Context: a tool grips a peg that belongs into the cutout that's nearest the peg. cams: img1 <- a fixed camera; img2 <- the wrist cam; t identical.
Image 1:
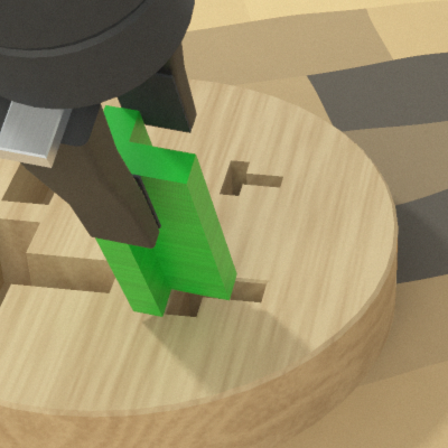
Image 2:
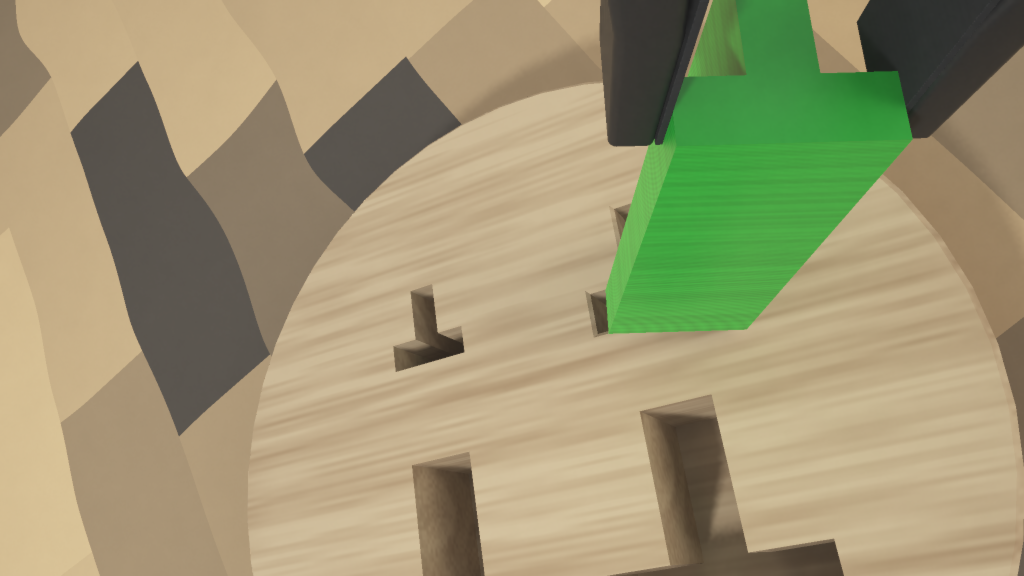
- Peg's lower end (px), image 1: (189, 278)
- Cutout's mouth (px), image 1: (219, 287)
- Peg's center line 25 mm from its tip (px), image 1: (177, 250)
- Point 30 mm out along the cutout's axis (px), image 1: (215, 224)
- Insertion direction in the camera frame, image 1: [-0.01, 0.75, 0.66]
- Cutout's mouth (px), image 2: (643, 257)
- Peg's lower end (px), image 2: (671, 267)
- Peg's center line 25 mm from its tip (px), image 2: (690, 226)
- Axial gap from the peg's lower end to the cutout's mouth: 10.5 mm
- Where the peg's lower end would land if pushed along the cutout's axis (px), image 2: (682, 278)
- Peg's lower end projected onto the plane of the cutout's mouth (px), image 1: (191, 300)

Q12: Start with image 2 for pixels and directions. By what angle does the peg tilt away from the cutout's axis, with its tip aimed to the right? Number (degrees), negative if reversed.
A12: -26

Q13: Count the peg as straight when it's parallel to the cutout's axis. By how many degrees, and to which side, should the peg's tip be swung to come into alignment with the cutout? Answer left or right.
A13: 26 degrees, right

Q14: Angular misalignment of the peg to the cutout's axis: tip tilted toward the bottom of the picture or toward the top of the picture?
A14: Down

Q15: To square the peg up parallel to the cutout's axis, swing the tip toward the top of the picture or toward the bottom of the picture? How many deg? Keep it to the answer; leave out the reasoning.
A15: 3° up

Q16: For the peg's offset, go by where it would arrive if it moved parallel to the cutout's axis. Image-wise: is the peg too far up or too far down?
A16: Too far down

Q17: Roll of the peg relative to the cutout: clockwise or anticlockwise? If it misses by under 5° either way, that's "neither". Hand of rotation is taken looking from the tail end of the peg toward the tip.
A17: Clockwise

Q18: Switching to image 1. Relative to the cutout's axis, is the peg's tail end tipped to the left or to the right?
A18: Left

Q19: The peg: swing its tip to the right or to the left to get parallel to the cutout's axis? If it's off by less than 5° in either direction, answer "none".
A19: Left
